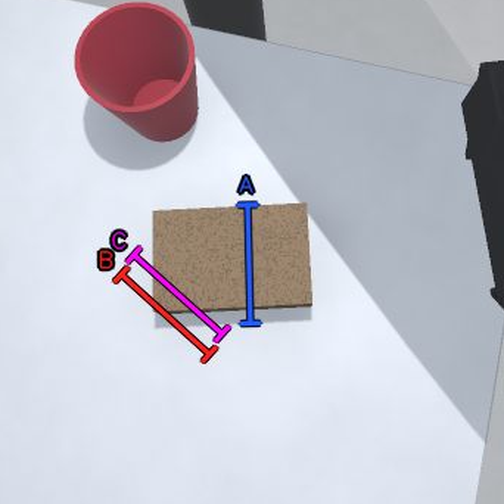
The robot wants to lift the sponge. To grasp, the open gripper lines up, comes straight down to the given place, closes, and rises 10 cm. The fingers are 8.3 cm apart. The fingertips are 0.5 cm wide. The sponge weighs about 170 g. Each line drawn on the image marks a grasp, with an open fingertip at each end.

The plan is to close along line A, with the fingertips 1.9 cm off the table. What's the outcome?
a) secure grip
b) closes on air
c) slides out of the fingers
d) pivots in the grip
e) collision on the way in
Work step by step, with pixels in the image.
Open fingertips: (247, 204) and (250, 323)
Way in: clear.
The fingers overlap it by 1.1 cm from their tips.
Width at the pads: 6.8 cm
Once gripped, the pads press on it head-on.
Weight: about 170 g
Center of mass: (233, 259), 1.1 cm horizontally from the middle of where it's gripped
The pads can hold that.
Answer: a
